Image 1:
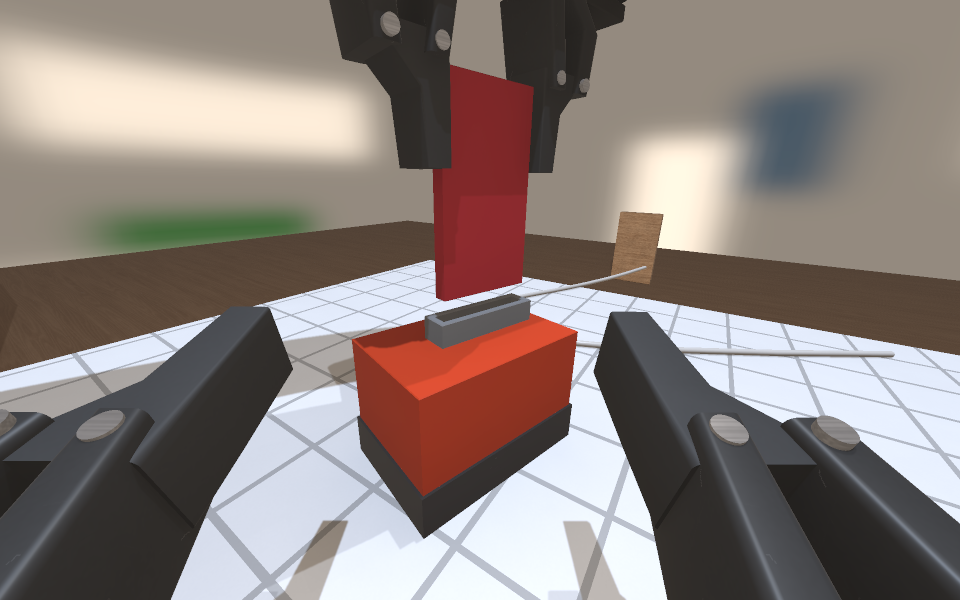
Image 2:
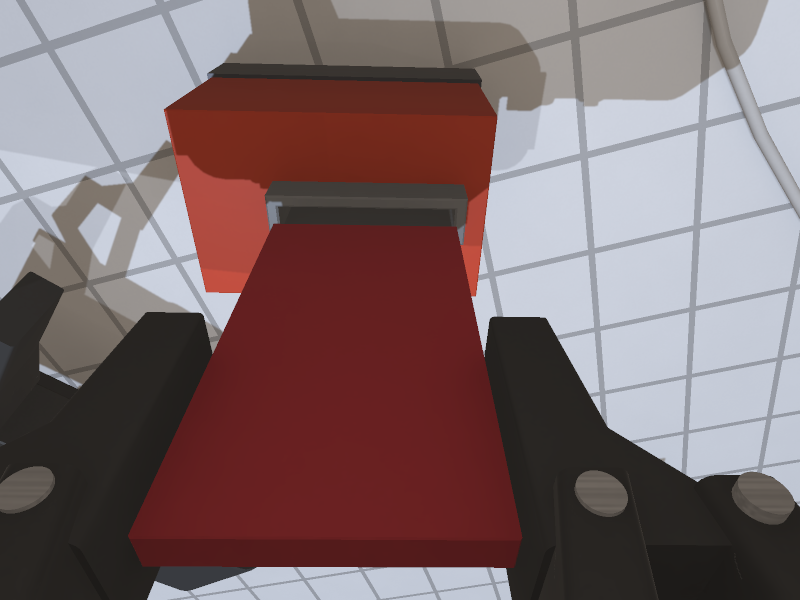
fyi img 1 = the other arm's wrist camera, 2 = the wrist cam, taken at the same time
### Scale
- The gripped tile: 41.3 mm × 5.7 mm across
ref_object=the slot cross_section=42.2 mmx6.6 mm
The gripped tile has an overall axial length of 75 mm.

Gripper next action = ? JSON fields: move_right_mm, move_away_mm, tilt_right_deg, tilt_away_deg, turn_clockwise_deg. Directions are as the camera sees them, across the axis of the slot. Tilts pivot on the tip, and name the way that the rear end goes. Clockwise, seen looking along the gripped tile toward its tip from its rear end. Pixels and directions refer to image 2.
{"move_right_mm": -0.1, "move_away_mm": -0.1, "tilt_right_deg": 0, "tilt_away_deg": 0, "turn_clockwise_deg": 0}
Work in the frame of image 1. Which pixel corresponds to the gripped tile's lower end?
(482, 289)
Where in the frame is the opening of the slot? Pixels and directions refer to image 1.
(481, 306)
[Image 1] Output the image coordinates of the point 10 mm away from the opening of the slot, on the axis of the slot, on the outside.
(481, 283)
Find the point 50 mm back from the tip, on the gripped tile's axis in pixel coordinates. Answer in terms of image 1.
(484, 158)
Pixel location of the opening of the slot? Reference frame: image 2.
(367, 221)
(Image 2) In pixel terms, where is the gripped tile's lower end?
(365, 236)
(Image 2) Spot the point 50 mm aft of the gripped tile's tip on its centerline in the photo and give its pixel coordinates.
(347, 388)
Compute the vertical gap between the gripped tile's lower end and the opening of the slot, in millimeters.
7.5 mm
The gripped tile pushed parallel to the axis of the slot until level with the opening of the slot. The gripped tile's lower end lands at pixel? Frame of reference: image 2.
(367, 222)
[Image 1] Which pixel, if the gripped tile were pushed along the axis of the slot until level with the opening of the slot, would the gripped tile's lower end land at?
(481, 307)
